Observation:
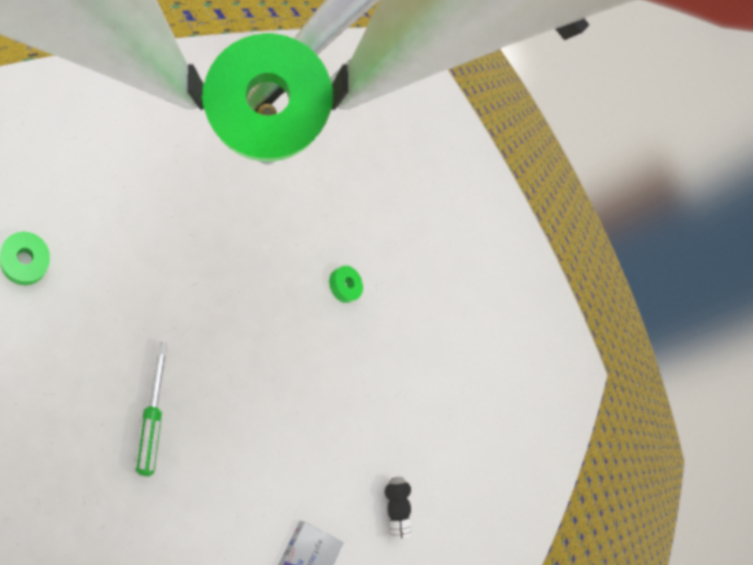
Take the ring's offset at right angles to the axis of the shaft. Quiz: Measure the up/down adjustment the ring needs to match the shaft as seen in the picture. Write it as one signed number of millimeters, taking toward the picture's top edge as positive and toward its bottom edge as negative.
-2.9 mm
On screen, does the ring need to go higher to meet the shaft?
No
